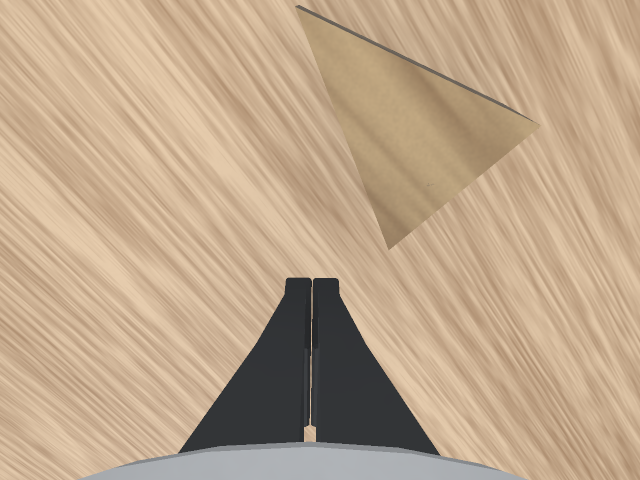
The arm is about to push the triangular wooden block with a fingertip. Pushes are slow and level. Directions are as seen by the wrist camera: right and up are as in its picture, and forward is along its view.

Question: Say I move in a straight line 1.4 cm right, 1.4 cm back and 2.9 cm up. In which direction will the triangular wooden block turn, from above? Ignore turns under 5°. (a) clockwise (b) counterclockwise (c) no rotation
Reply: b

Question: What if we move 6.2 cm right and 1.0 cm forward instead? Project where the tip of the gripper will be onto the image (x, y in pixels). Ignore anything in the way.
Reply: [581, 309]

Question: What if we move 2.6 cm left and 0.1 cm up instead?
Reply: [185, 311]

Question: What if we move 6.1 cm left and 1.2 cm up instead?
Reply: [21, 258]
